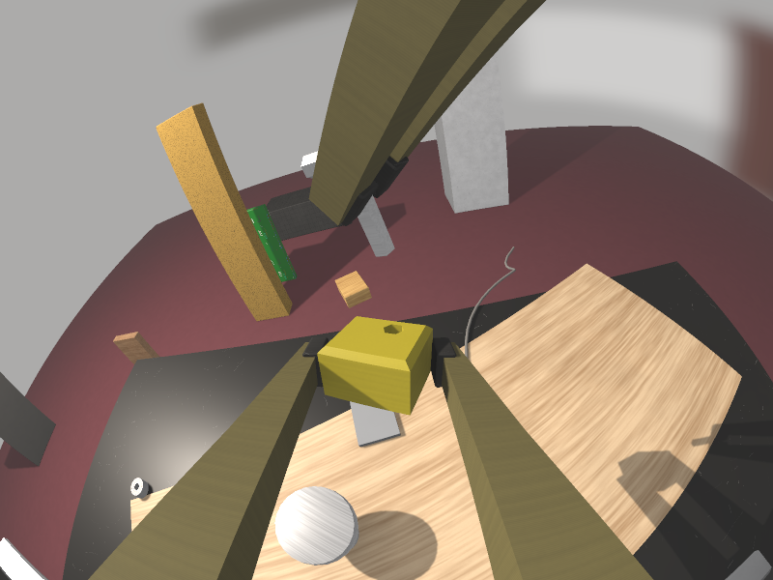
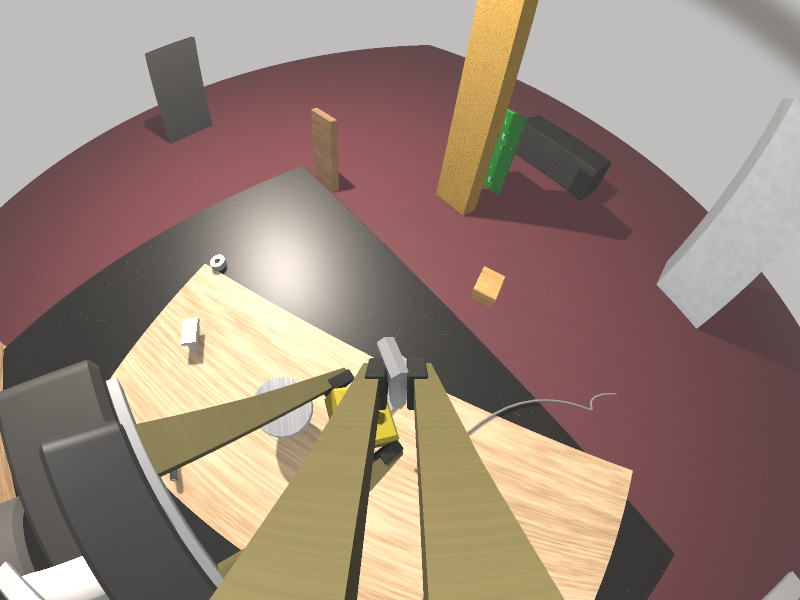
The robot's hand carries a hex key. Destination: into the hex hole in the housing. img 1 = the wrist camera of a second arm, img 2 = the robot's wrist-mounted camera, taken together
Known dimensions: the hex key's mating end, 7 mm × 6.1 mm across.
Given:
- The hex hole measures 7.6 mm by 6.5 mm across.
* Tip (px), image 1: [384, 250]
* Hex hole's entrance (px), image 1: [393, 329]
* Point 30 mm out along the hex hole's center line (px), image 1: [390, 242]
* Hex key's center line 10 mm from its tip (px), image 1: [372, 223]
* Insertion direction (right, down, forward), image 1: [0.04, 0.93, 0.35]
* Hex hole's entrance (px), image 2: [380, 418]
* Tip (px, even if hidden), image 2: [398, 401]
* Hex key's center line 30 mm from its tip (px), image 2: [396, 370]
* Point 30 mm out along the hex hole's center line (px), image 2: [409, 399]
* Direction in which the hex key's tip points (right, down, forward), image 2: [0.01, 0.62, 0.78]
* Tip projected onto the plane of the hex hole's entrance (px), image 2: [372, 419]
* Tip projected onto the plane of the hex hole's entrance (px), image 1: [388, 335]
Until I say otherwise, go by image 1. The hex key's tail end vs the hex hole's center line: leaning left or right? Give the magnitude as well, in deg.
Left, 17°
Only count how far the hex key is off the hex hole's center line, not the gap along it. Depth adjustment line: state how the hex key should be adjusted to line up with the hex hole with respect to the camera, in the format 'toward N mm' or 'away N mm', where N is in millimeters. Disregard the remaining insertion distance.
away 4.2 mm
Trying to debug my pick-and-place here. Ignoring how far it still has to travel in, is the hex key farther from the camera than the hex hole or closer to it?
Closer
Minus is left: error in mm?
-1.8 mm
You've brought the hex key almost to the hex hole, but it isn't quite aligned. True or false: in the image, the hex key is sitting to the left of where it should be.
True
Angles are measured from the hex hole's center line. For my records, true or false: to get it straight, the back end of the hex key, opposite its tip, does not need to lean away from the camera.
False
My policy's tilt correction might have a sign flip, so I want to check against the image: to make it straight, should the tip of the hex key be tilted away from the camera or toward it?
The tip should be tilted toward the camera.
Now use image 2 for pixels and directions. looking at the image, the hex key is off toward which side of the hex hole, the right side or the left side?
the left side
